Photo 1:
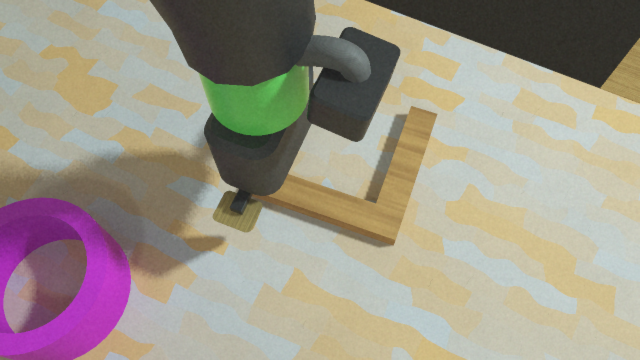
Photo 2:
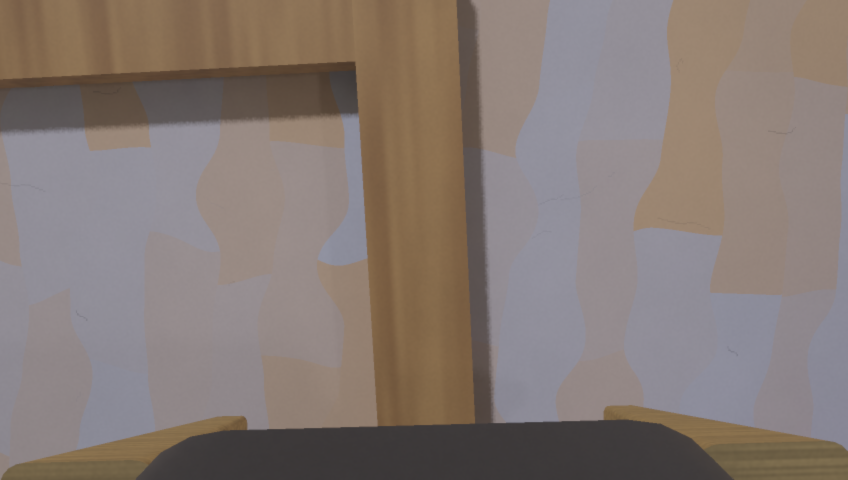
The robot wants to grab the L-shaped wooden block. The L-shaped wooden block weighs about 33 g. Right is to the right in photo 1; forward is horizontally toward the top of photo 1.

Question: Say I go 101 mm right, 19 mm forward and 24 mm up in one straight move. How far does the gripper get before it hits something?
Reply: All the way
